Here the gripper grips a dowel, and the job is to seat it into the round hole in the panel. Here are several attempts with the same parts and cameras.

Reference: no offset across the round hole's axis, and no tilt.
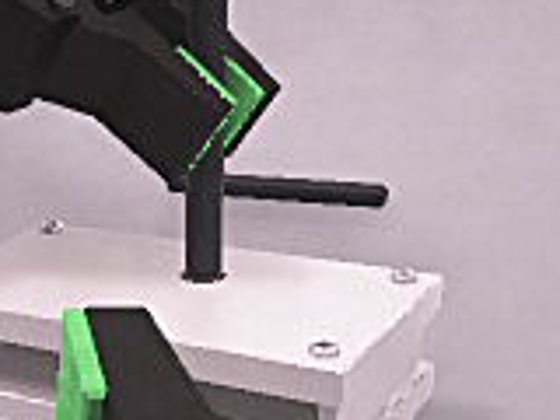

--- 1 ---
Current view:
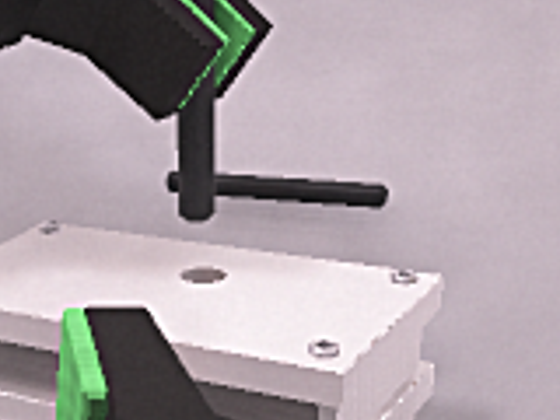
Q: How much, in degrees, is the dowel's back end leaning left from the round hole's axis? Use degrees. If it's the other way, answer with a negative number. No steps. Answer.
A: 1.2

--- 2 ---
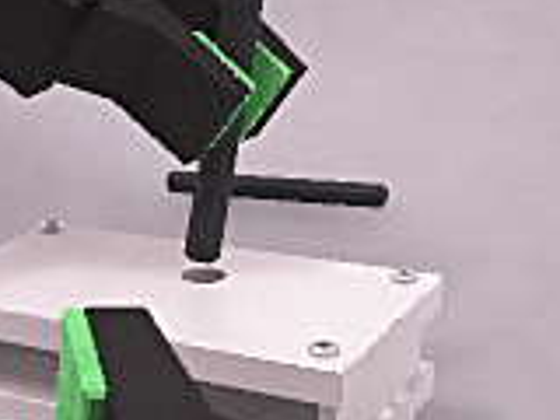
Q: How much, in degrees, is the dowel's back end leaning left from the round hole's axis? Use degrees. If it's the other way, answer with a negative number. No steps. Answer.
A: -8.3

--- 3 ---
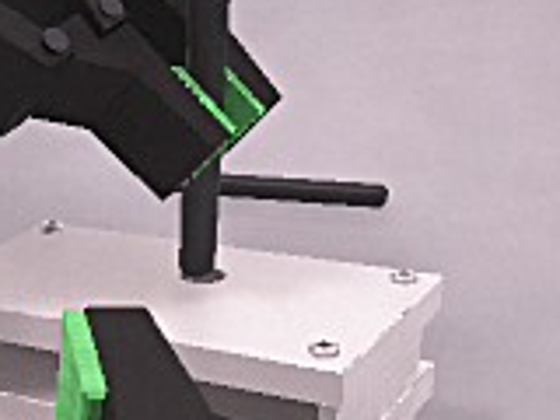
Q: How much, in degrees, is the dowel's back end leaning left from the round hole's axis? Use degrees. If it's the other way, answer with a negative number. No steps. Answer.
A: -1.6

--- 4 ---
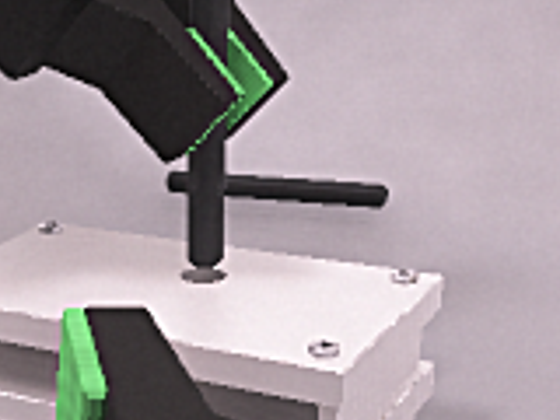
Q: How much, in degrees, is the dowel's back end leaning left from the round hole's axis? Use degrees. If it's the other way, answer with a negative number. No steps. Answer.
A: -0.2
